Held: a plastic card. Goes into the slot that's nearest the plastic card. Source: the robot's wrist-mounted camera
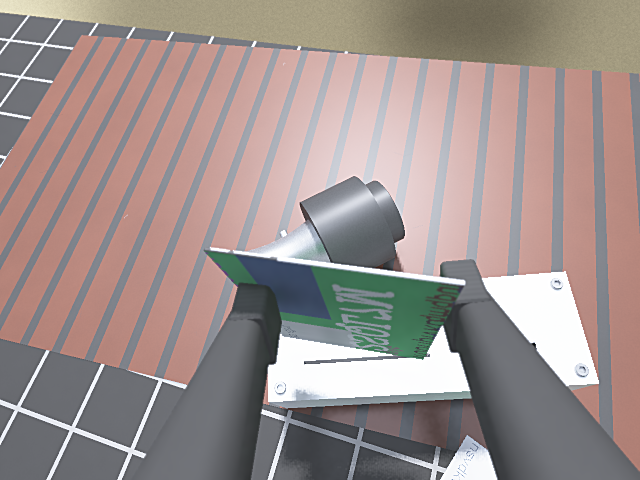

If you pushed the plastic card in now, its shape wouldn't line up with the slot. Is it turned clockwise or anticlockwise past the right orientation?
It's turned clockwise past it.
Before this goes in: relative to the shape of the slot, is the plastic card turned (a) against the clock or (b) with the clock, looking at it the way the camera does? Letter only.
b
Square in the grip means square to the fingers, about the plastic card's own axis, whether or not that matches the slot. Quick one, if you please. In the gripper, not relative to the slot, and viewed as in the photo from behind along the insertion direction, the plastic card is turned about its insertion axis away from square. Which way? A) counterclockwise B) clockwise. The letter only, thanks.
B
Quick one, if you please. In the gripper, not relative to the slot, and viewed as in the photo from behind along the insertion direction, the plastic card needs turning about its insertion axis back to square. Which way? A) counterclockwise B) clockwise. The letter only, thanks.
A
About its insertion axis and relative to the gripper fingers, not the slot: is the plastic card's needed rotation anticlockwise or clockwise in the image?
anticlockwise
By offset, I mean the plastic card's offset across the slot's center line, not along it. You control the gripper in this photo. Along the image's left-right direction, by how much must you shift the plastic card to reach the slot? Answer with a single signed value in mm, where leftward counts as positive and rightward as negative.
-5 mm
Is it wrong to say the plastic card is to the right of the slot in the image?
Yes
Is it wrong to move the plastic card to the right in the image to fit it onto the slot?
No
